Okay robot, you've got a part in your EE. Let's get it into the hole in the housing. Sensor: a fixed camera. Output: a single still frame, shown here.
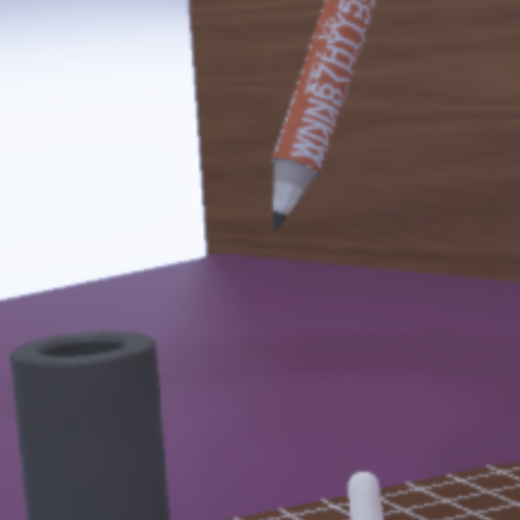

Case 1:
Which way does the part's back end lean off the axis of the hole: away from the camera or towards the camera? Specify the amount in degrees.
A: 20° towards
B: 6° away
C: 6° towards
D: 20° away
D
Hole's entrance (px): (82, 346)
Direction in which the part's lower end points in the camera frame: [-0.32, 0.95, -0.05]
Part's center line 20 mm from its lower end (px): (313, 112)
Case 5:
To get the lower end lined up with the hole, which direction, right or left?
Left
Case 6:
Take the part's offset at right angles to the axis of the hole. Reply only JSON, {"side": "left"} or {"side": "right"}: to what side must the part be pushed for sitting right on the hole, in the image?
{"side": "left"}
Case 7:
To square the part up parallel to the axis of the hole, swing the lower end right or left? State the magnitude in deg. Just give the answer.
22° right
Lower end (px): (275, 229)
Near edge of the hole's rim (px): (80, 355)
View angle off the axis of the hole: 78°
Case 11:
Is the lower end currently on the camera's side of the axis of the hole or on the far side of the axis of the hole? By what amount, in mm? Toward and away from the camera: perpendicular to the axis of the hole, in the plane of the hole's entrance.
24.0 mm to the far side
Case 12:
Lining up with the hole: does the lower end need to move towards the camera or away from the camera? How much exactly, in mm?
24.0 mm towards
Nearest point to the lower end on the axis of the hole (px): (75, 268)
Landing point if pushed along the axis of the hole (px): (279, 301)
